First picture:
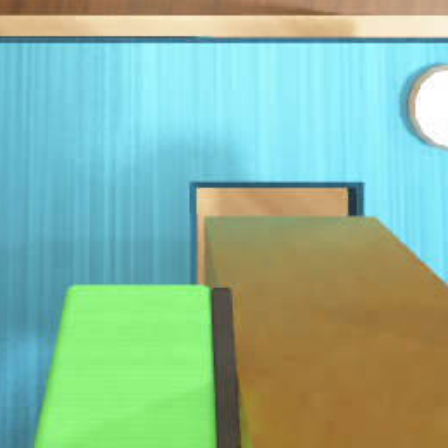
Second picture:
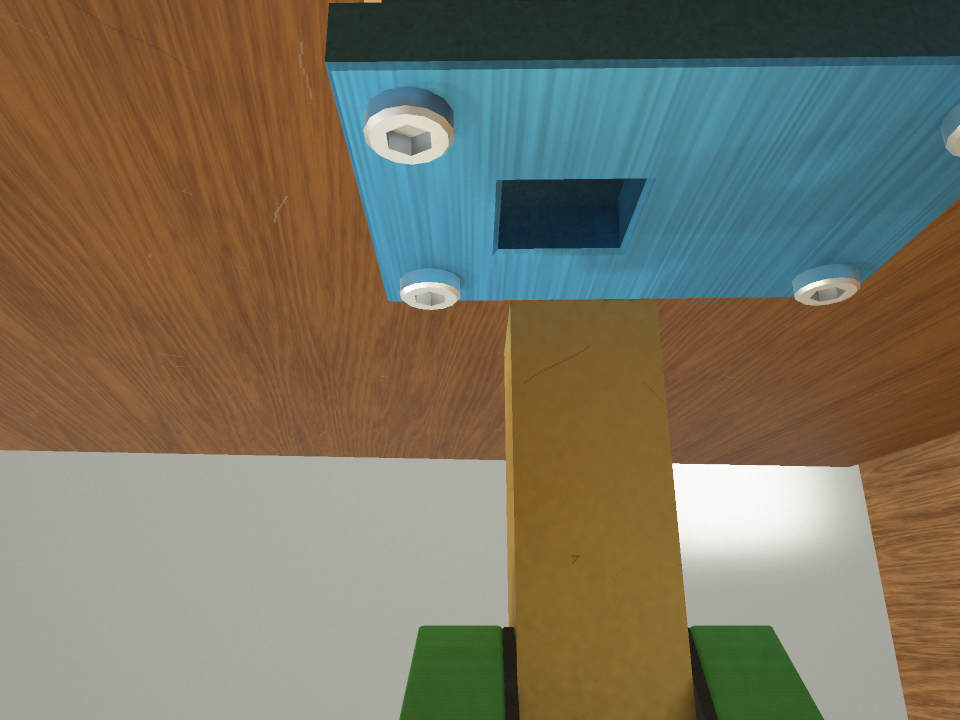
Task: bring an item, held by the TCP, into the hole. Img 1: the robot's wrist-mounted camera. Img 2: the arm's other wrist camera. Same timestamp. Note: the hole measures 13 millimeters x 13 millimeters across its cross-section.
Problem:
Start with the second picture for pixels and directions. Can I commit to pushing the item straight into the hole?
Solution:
Yes. It's lined up and straight, so guide it straight in.
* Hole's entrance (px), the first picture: x=278, y=272
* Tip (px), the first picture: x=290, y=305
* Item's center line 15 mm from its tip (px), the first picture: x=317, y=365
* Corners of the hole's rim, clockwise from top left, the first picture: x=196, y=188, x=357, y=188, x=360, y=357, x=197, y=356
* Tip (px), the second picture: x=573, y=329
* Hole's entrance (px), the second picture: x=566, y=221
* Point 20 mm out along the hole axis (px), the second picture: x=579, y=419
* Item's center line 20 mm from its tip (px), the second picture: x=585, y=553
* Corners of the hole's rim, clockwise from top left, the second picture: x=502, y=183, x=648, y=182, x=620, y=252, x=497, y=253
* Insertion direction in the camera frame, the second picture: [-0.01, -0.94, 0.34]
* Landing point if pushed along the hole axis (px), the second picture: x=566, y=220
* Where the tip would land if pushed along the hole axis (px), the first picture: x=277, y=272
